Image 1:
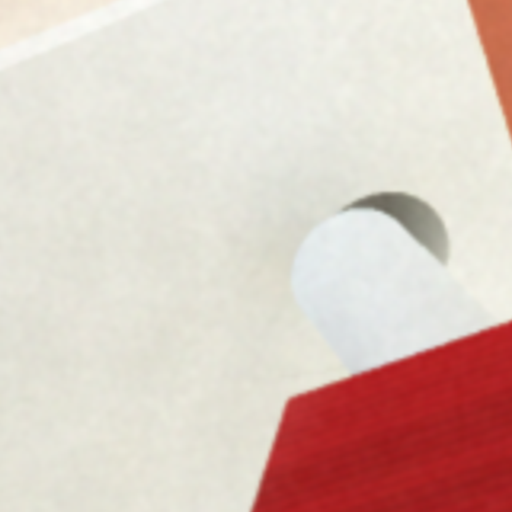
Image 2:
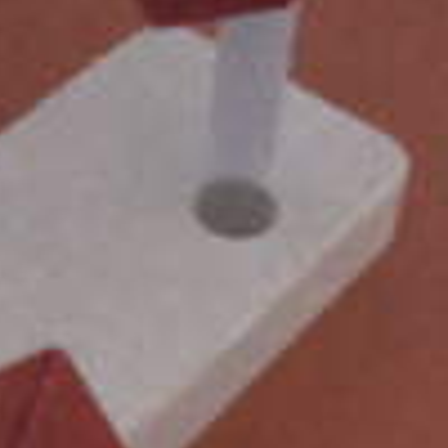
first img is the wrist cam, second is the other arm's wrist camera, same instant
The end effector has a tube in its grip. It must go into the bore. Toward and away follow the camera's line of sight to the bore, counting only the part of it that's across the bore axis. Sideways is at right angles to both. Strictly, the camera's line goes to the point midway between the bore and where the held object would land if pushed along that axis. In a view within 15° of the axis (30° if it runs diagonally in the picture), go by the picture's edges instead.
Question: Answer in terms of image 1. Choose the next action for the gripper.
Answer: Move the tube 1.8 mm to the right and 4.3 mm further from the camera. Then slide it straight in.

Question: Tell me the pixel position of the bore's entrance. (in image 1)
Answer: [380, 261]

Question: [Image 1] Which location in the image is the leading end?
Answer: [352, 268]

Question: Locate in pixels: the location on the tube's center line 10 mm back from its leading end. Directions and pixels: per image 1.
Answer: [408, 331]

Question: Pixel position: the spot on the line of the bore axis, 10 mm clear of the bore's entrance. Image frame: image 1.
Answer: [431, 321]

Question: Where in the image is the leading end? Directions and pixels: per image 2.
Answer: [237, 154]

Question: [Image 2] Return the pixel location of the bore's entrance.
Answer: [235, 207]

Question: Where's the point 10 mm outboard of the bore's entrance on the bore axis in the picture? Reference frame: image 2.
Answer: [242, 150]

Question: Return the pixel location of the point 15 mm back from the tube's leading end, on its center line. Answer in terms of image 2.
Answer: [250, 65]

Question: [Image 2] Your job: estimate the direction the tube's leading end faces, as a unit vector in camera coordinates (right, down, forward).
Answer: [-0.08, 0.56, 0.82]

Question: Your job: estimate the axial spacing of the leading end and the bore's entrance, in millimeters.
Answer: 5.0

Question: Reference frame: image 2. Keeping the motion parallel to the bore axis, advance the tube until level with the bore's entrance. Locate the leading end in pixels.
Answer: [233, 182]

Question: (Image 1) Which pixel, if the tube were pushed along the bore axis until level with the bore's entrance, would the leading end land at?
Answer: [329, 240]

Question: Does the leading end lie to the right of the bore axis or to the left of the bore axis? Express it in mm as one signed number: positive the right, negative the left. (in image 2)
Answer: -0.6
